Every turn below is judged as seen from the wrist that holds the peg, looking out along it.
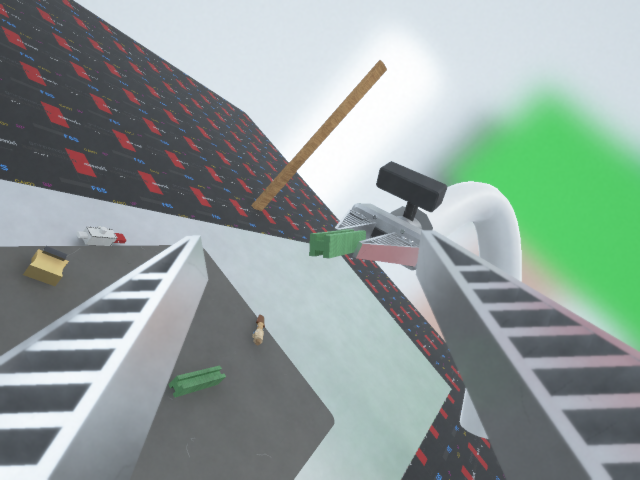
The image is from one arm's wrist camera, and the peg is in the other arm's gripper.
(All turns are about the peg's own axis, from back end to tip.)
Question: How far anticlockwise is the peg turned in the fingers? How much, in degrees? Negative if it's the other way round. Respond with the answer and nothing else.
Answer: -23
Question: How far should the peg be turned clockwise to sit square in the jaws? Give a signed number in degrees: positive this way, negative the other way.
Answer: -23
